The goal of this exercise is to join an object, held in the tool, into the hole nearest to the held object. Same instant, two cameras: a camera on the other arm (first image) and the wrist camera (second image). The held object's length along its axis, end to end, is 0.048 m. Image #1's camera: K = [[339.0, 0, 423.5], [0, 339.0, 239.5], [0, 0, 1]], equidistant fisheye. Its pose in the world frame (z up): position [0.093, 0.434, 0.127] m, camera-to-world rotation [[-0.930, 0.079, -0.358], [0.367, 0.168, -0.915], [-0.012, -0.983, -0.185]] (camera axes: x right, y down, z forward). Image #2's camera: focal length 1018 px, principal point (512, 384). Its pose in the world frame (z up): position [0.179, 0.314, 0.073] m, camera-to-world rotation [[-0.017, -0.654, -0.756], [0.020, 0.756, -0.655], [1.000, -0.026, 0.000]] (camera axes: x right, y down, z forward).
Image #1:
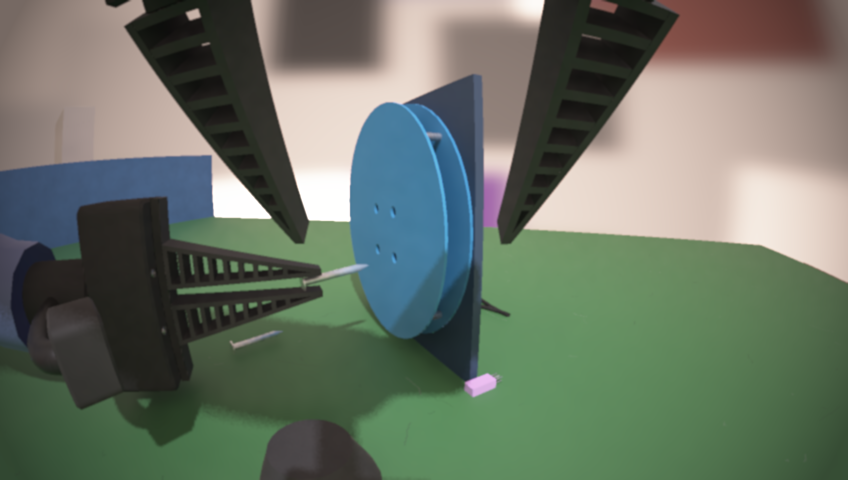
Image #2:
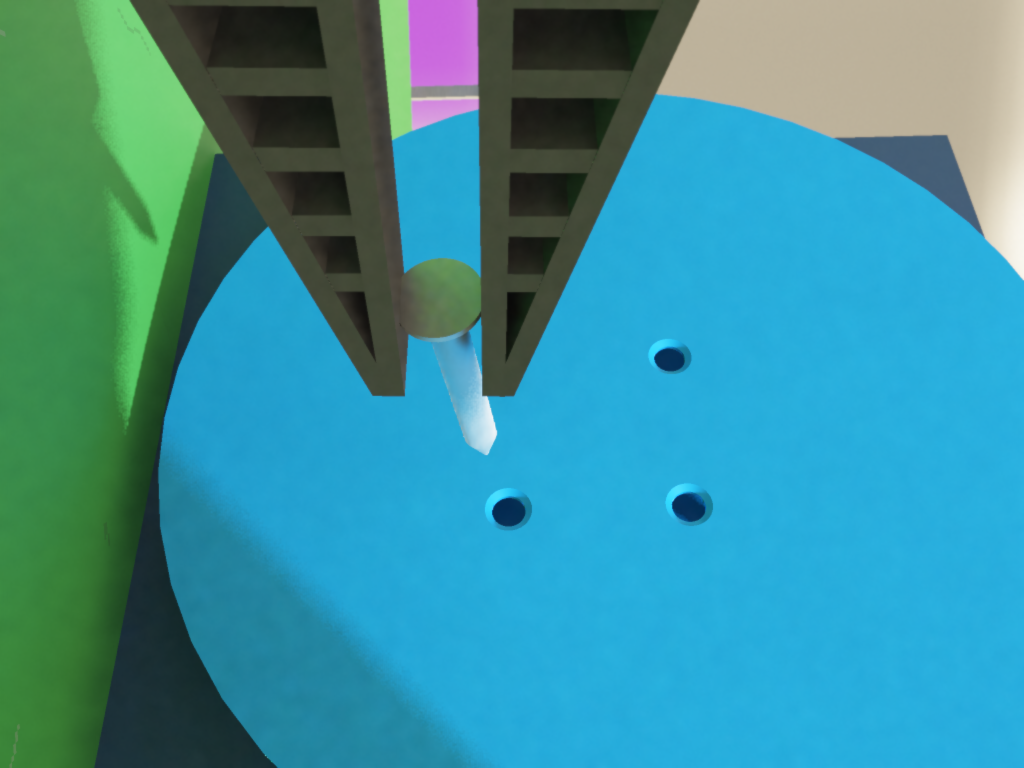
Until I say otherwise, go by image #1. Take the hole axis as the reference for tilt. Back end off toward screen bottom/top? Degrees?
Toward screen bottom, 6°

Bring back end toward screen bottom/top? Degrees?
Toward screen top, 6°

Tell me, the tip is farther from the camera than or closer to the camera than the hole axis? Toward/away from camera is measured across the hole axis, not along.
farther

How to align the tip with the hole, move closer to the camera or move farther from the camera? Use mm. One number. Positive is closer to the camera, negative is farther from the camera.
1

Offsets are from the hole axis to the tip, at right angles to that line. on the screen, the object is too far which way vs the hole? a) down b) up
a

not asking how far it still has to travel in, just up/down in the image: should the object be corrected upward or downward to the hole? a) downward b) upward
b

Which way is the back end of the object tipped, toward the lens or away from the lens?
Toward the lens

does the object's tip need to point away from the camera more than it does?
no
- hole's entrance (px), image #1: (394, 257)
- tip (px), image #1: (368, 265)
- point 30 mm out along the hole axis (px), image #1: (353, 262)
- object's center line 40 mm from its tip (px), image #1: (313, 279)
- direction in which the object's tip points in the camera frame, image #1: [0.81, -0.20, 0.55]
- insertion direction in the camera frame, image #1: [0.88, -0.10, 0.47]
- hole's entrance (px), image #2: (508, 509)
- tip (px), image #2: (486, 452)
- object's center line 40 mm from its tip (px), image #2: (448, 329)
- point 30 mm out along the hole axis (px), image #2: (505, 420)
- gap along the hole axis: 19 mm
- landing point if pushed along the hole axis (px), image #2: (489, 506)
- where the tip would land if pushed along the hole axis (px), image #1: (394, 261)
